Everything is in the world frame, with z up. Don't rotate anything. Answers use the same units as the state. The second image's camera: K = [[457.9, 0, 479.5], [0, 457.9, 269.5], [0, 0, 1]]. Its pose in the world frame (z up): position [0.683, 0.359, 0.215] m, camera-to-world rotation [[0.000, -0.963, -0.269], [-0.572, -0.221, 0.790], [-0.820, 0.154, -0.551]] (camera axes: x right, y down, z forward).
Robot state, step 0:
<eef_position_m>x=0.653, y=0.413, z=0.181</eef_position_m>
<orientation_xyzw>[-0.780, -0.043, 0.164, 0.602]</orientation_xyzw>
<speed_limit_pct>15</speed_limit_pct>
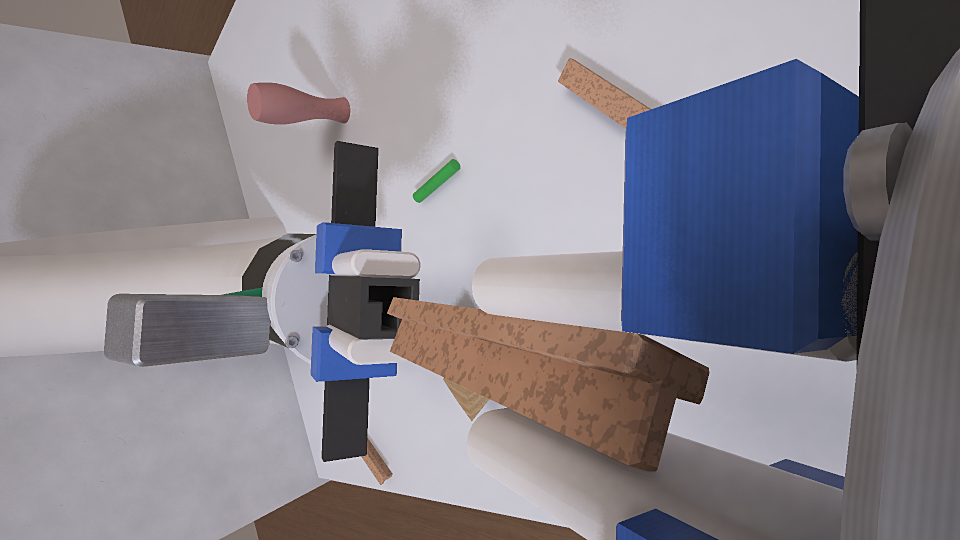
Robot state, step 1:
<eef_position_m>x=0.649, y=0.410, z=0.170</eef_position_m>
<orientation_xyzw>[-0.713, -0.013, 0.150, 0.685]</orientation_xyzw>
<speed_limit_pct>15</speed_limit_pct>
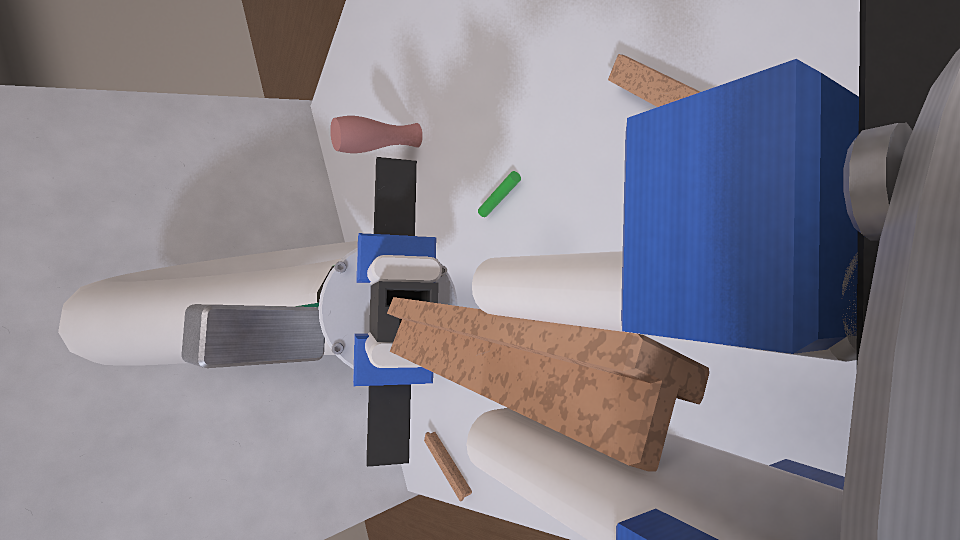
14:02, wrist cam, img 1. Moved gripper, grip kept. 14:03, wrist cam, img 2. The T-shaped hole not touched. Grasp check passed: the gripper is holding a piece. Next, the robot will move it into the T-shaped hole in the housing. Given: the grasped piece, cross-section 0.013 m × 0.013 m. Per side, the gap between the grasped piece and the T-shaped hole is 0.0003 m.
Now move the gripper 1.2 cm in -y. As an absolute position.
x=0.649, y=0.398, z=0.170
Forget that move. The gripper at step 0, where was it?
x=0.653, y=0.413, z=0.181
